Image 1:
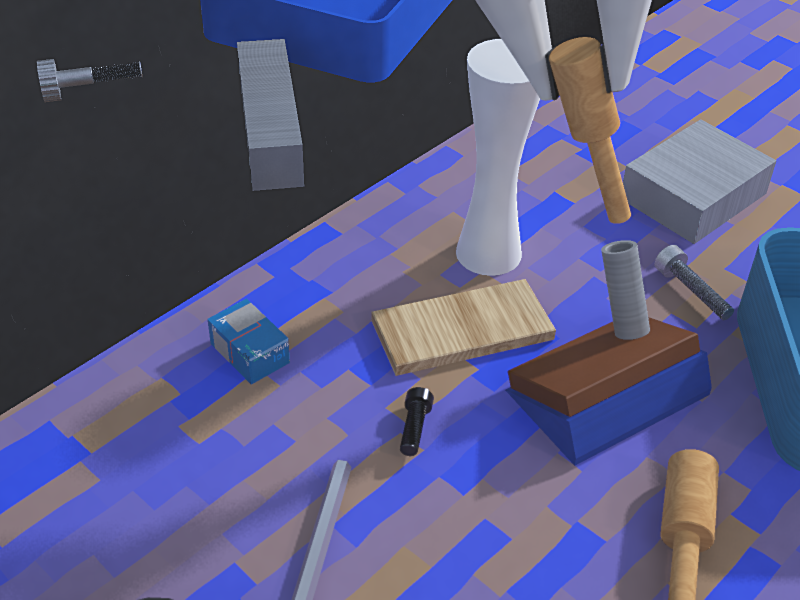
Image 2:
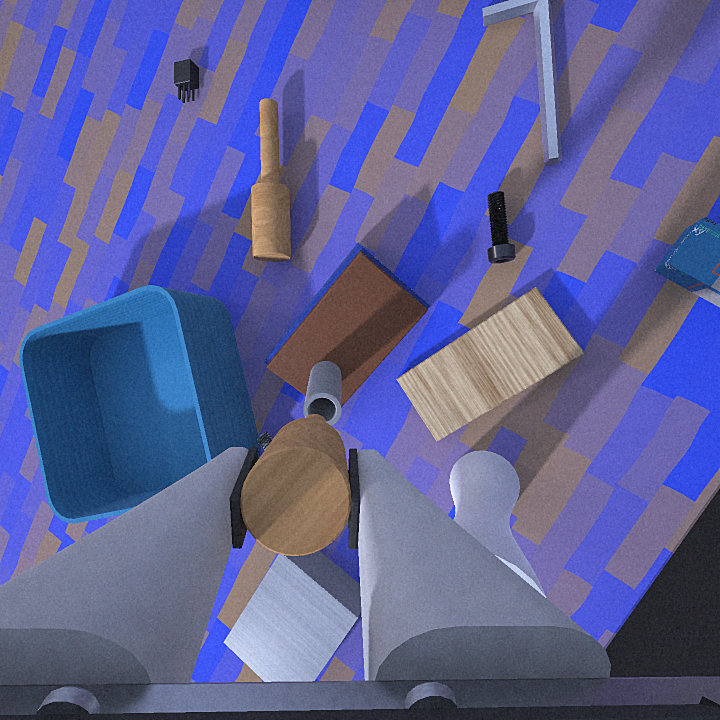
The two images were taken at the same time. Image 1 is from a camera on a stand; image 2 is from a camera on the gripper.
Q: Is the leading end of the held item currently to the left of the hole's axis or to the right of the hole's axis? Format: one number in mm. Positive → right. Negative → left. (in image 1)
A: 2.3
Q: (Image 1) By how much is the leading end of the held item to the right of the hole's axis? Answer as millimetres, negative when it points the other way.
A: 2.3
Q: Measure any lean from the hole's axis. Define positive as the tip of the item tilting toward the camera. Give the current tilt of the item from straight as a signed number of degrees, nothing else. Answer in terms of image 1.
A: -17
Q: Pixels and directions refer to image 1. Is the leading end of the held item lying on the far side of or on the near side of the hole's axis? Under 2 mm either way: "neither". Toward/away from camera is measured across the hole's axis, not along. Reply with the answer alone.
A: neither
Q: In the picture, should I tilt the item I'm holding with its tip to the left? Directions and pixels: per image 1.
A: Yes
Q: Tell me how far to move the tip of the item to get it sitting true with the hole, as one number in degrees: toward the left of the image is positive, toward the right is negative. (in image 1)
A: 5°
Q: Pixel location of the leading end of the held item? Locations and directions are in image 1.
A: (619, 216)
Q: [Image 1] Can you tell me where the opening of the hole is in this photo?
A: (619, 247)
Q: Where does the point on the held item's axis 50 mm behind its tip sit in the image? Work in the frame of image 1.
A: (593, 121)
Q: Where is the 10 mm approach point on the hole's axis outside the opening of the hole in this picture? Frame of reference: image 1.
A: (615, 226)
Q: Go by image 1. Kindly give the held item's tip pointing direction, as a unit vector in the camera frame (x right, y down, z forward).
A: [0.33, 0.74, 0.59]
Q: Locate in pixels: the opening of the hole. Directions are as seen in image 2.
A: (322, 410)
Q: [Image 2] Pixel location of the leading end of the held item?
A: (314, 426)
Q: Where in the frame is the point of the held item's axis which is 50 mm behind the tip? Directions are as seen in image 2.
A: (306, 458)
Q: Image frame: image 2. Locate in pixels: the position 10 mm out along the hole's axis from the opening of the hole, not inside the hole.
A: (321, 421)
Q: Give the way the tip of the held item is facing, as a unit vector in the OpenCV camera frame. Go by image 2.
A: [-0.07, -0.01, 1.00]
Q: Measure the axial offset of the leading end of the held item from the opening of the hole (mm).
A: 14.2 mm
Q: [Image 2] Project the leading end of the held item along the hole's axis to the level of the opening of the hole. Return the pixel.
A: (316, 410)
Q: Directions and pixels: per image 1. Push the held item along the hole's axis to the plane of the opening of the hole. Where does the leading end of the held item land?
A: (624, 246)
